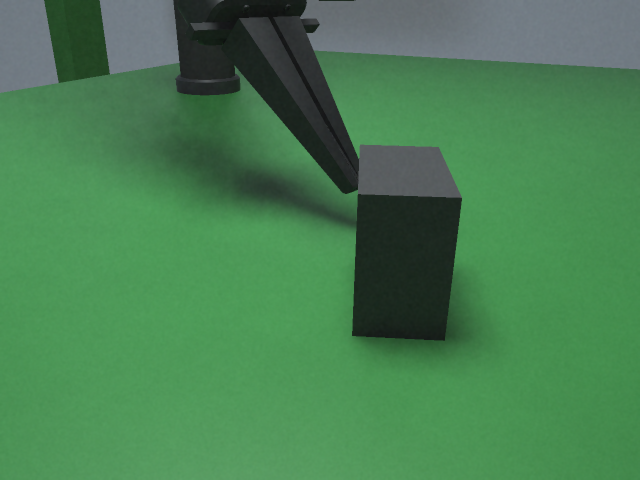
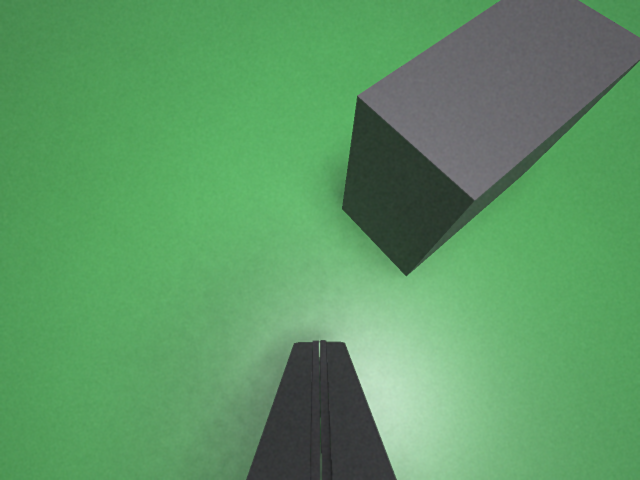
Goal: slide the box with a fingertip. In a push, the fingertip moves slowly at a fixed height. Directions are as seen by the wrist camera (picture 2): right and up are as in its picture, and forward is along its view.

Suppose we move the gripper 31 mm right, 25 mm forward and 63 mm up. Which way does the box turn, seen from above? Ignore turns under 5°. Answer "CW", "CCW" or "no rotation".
CW
